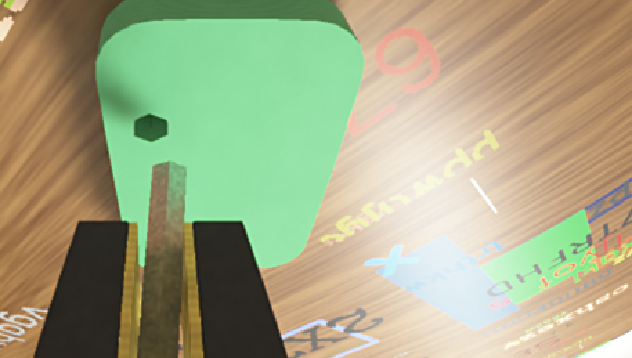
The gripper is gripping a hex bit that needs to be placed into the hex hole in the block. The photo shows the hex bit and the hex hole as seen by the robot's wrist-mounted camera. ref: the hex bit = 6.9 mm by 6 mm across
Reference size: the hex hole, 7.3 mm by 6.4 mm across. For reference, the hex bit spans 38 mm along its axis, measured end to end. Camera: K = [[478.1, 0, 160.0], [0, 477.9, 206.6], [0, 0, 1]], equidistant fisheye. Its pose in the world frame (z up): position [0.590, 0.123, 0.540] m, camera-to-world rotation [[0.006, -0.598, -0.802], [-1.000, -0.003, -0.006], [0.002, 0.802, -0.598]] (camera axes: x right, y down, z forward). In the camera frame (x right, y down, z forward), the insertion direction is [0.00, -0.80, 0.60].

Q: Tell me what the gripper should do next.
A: Tilt the hex bit's back end 3 deg right and 7 deg closer to the camera, pivoting on its tip. Turn it 3 deg counterclockwise, as seen from its back end. Move the hex bit 3.4 mm left and 4.0 mm closer to the camera. Then push it straight in.

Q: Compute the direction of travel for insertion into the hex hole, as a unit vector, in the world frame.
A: [0.00, 0.00, -1.00]

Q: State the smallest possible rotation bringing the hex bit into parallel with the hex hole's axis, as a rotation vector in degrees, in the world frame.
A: [3, 7, 0]
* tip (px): (169, 170)
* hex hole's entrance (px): (150, 128)
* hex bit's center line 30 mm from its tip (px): (159, 336)
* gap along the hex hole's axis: 6.6 mm
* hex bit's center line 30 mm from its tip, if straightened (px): (171, 329)
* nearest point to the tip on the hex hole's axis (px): (149, 154)
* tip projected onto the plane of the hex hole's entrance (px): (169, 143)
